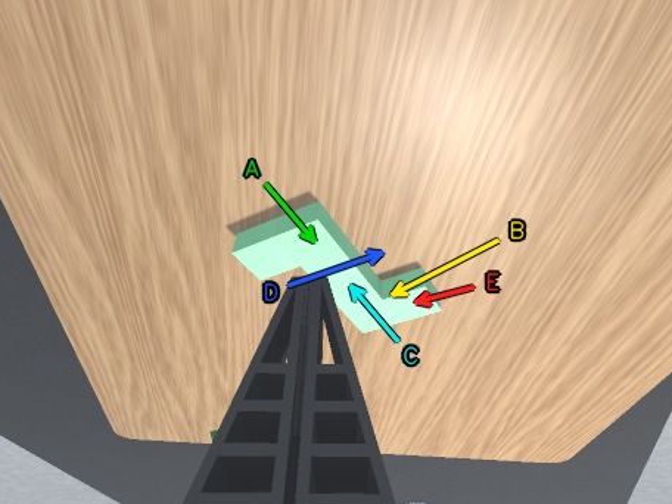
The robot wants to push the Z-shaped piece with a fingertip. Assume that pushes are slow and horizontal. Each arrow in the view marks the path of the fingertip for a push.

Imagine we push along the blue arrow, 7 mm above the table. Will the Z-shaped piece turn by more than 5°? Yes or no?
Yes
